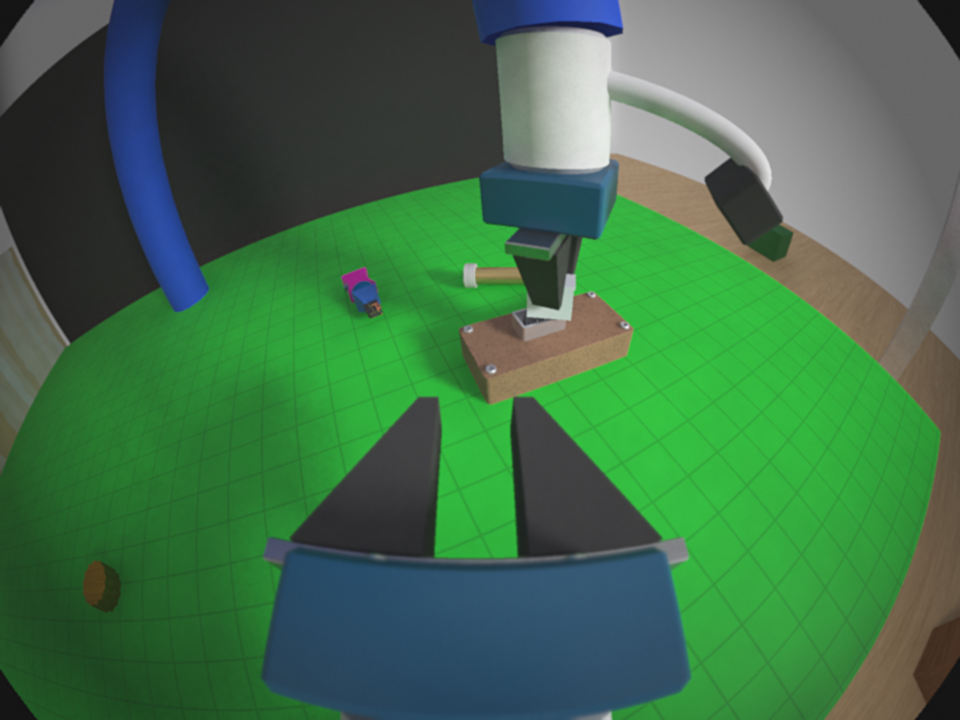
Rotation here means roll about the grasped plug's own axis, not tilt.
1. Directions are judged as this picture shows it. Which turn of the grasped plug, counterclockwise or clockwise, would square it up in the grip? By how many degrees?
clockwise, 14 degrees

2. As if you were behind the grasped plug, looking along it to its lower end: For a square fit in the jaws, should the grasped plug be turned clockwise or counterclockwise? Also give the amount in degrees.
clockwise, 14 degrees
